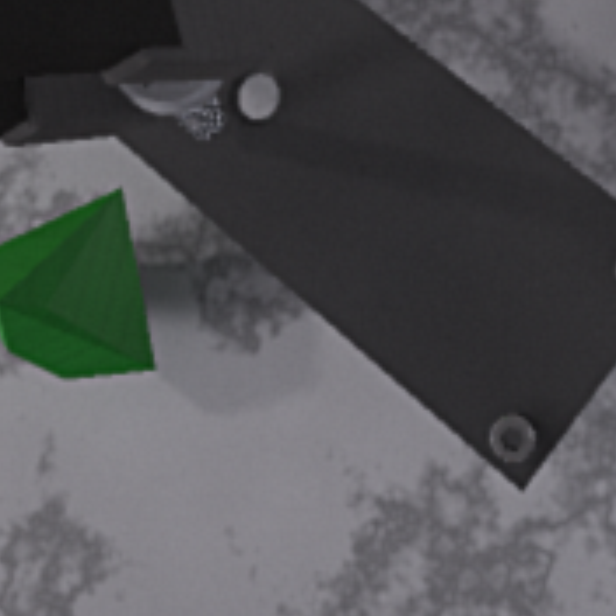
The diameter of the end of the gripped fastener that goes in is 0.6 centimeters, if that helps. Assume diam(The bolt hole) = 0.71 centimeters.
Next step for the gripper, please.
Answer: Tilt the gripped fastener's rear end 9.6 degrees down in the image and 24.7 degrees away from the camera, pivoting on its tip. Shift the gripped fastener 4.2 mm up in the image and 6.2 mm towards the camera. Then slide it straight in.
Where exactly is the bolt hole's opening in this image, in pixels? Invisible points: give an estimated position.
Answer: (255, 96)
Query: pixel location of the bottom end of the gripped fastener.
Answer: (204, 119)
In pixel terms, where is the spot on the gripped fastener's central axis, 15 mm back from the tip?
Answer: (194, 102)
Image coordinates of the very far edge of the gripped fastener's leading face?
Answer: (184, 116)
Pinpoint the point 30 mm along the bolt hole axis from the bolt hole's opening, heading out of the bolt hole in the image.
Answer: (133, 82)
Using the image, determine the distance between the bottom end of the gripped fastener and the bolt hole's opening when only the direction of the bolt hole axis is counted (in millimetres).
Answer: 3.0
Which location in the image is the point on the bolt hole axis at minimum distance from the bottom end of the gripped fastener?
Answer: (245, 95)
